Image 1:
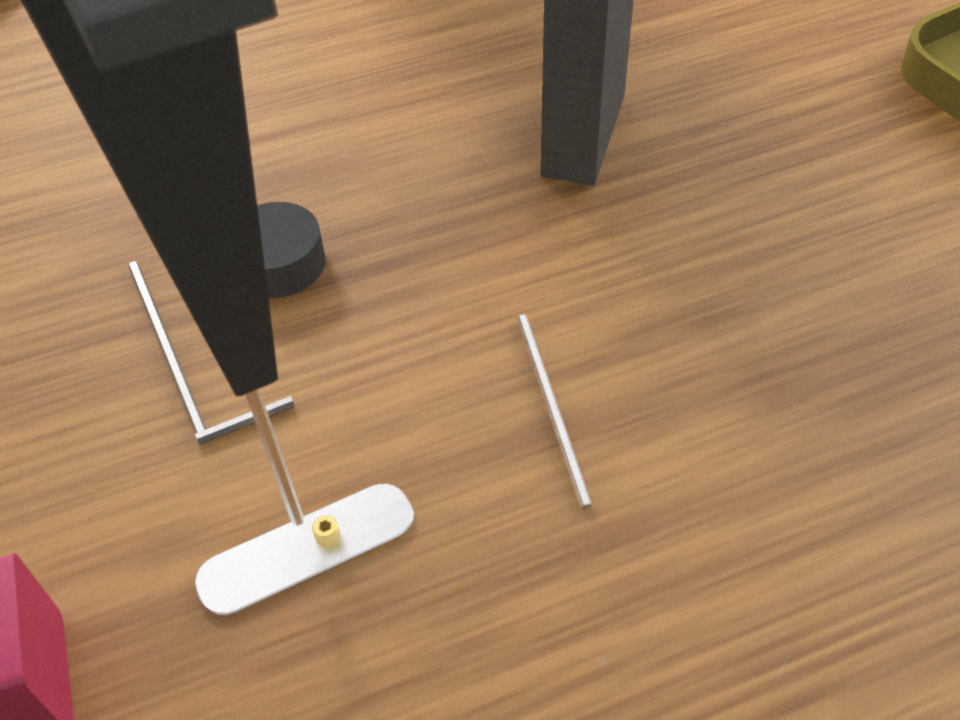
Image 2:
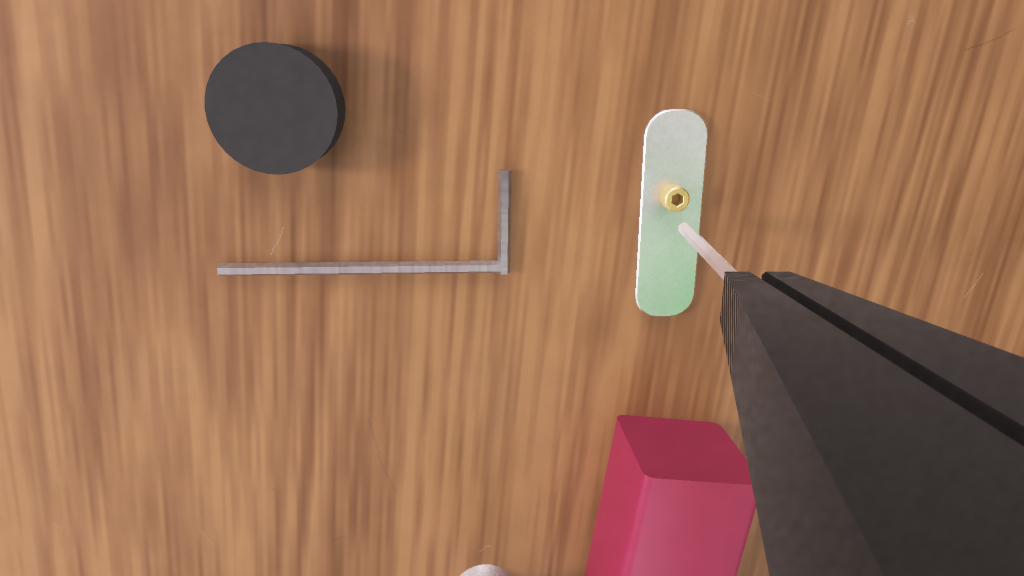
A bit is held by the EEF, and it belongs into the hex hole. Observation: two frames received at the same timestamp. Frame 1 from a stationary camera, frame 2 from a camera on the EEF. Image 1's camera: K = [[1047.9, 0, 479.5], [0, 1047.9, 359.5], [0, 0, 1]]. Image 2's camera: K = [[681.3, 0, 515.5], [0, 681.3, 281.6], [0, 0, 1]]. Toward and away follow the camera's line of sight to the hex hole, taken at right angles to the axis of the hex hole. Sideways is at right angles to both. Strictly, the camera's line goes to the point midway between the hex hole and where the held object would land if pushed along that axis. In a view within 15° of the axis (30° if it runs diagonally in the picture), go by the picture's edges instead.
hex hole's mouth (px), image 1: x=324, y=525
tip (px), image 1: x=298, y=521
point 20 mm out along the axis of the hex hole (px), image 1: x=313, y=485
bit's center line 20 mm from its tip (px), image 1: x=281, y=474
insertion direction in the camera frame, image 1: [0.03, 0.63, 0.78]
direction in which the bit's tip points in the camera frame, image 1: [0.08, 0.69, 0.72]
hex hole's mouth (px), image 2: x=677, y=199
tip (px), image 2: x=683, y=227
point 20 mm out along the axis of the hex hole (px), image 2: x=703, y=215
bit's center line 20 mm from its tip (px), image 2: x=703, y=247
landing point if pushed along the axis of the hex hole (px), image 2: x=675, y=222
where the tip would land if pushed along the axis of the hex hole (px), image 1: x=302, y=535
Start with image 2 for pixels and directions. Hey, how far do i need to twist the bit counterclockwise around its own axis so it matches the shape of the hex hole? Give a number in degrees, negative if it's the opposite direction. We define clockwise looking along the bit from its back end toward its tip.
0
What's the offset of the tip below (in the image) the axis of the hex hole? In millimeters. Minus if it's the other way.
6.2
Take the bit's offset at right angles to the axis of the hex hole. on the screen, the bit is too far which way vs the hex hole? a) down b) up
a
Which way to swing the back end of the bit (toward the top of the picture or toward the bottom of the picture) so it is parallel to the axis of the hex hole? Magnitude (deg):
1° up
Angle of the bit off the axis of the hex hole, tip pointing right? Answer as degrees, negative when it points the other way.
5
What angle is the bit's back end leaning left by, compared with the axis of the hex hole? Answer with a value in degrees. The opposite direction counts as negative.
5
